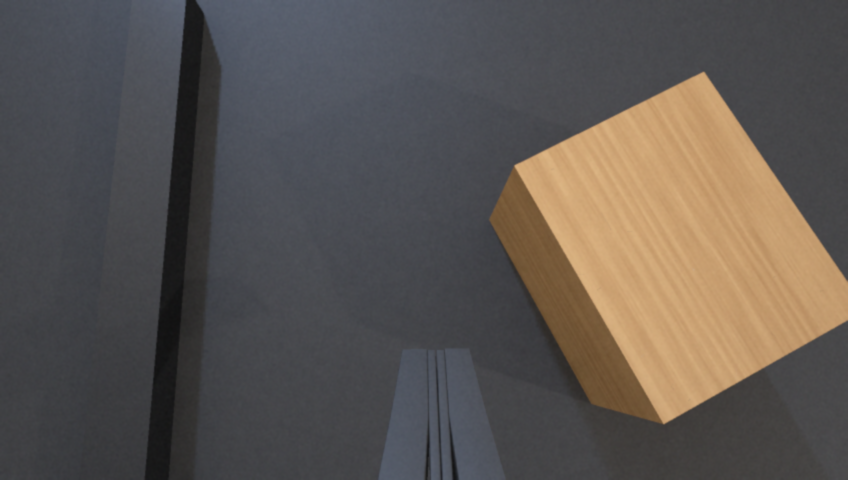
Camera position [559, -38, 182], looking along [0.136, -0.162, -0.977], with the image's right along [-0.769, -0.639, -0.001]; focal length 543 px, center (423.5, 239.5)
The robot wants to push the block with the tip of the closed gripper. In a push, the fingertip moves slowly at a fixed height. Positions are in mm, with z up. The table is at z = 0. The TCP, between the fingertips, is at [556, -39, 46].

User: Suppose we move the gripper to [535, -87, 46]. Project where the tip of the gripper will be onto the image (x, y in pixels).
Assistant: [621, 267]

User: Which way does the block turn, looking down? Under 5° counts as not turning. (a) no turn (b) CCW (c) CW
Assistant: a

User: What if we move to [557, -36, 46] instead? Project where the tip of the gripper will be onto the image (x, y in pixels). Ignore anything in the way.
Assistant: [424, 371]
